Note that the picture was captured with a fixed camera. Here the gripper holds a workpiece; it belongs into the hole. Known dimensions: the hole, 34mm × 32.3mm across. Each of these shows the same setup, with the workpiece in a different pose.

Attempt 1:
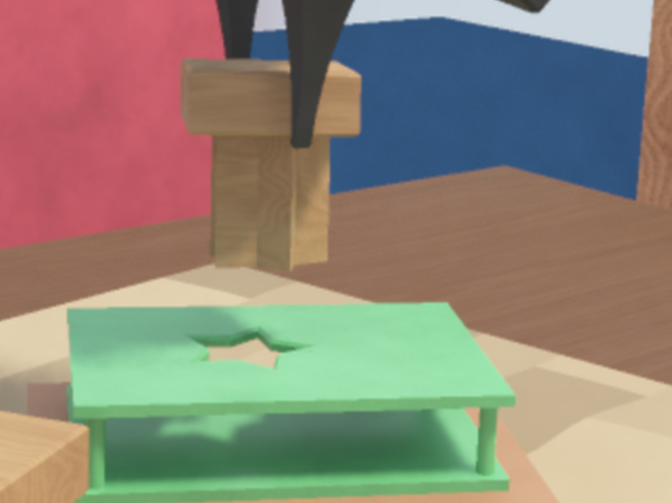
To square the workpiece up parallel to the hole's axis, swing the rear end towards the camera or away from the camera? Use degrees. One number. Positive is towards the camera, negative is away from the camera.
6
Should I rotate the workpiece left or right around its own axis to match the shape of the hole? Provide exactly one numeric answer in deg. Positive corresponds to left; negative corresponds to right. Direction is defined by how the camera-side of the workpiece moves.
-2
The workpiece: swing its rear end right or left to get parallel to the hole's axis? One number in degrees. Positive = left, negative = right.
-1
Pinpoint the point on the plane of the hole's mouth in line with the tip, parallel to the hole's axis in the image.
(261, 342)

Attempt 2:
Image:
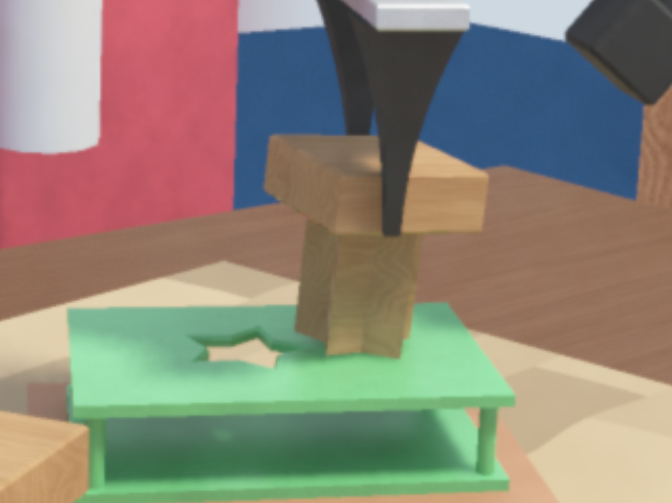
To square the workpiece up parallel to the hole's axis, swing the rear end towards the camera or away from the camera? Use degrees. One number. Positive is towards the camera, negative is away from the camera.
0
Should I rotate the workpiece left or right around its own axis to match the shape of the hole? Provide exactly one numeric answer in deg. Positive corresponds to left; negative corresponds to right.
17
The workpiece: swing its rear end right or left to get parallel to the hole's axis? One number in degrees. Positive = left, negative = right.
4
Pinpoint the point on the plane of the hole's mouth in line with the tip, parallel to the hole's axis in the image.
(355, 345)

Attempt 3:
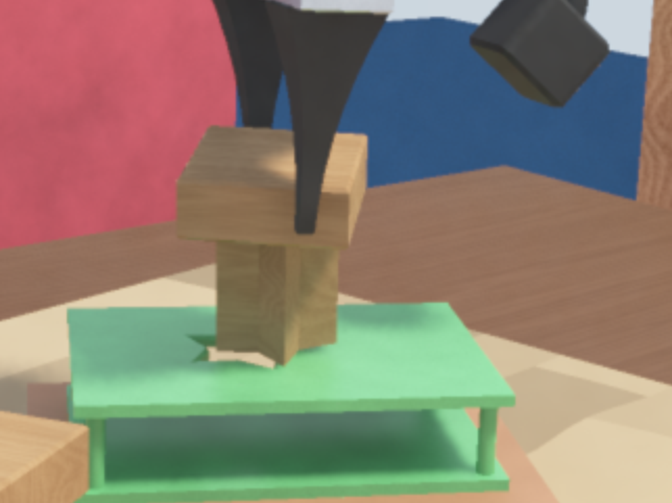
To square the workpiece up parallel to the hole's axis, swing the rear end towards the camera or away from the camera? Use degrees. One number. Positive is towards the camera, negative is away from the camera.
-7
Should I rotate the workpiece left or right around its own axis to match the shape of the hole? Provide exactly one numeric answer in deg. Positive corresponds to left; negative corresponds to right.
-16
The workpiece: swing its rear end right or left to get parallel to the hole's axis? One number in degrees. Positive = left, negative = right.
-1
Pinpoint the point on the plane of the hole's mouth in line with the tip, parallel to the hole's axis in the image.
(273, 346)

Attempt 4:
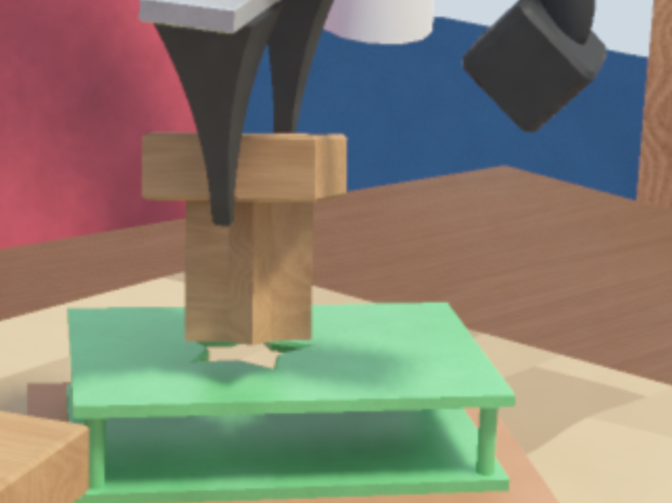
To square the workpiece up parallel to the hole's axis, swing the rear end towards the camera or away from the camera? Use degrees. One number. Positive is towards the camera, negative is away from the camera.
11
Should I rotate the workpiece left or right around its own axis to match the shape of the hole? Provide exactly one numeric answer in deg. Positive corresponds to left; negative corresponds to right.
-20
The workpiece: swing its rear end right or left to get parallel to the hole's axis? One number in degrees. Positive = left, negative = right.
-1
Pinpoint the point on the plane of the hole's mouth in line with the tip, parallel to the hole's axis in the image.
(245, 369)
